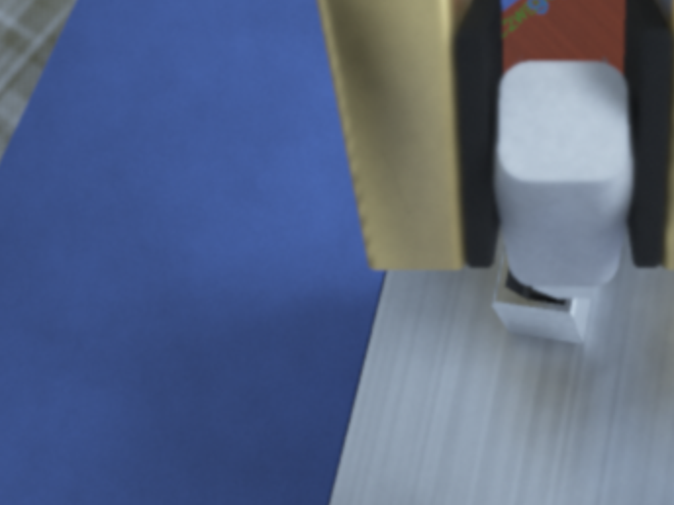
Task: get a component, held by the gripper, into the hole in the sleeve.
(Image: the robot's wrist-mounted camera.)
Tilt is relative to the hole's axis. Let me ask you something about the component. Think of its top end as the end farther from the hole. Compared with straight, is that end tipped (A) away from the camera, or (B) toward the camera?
B
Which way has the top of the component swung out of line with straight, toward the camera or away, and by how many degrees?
Toward the camera, 3°
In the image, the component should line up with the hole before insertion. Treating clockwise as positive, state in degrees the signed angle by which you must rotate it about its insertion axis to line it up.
+10°
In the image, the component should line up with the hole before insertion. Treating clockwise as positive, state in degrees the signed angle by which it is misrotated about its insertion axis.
-10°
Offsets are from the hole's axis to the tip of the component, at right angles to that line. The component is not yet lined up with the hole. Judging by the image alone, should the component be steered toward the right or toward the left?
Toward the left
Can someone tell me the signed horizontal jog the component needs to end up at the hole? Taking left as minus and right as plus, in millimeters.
-2.8 mm
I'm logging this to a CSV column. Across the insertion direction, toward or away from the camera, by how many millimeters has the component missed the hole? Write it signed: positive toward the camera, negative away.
2.8
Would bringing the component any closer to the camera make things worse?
Yes
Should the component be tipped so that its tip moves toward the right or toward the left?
Its tip should move toward the right.
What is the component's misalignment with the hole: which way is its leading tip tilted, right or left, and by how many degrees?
Left, 5 degrees
